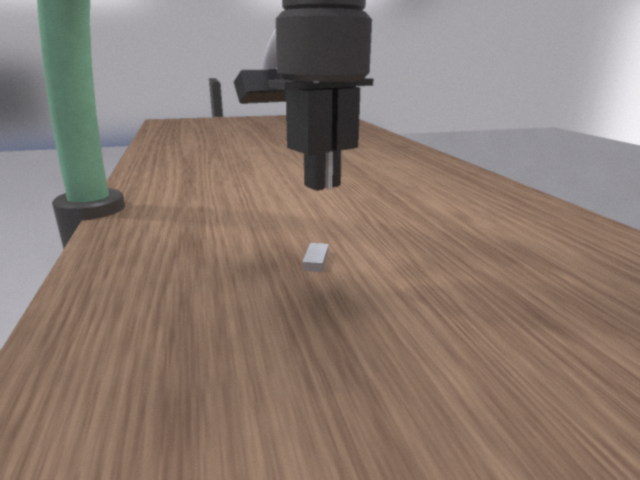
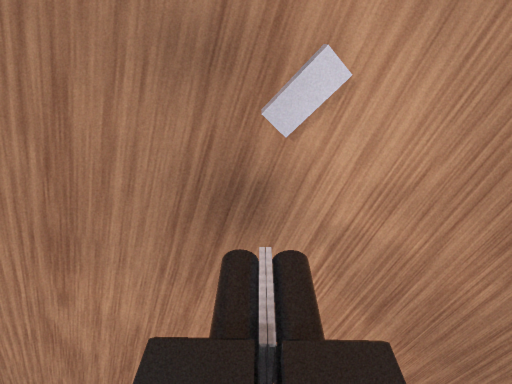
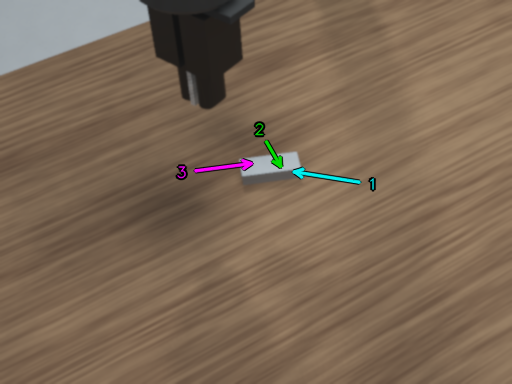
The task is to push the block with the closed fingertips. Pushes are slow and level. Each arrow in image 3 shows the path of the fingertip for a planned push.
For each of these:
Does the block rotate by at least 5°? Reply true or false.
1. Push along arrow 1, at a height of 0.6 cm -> false
